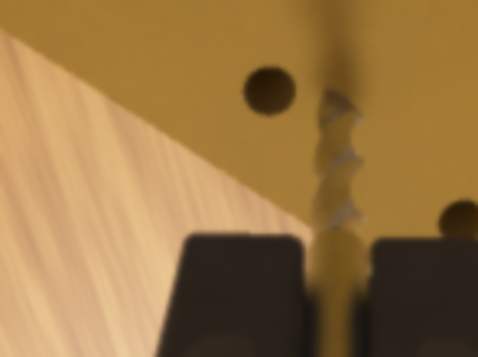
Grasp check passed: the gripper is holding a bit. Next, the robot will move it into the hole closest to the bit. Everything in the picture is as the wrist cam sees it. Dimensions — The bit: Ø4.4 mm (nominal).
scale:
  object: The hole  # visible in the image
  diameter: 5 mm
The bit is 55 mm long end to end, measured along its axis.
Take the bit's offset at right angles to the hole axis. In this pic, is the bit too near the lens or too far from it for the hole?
Too far
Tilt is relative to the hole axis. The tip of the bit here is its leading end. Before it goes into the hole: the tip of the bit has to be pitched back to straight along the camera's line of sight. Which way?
Toward the lens
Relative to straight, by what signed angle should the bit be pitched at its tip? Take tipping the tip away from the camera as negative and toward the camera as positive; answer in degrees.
+3°
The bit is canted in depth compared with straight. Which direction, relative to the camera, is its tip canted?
Away from the camera
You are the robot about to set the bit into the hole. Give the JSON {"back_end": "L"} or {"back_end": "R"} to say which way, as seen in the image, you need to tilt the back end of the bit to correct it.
{"back_end": "R"}
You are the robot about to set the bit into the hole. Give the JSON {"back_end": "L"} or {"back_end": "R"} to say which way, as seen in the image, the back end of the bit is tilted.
{"back_end": "L"}
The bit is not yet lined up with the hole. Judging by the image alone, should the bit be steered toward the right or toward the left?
Toward the left
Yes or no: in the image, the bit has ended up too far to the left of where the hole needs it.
No
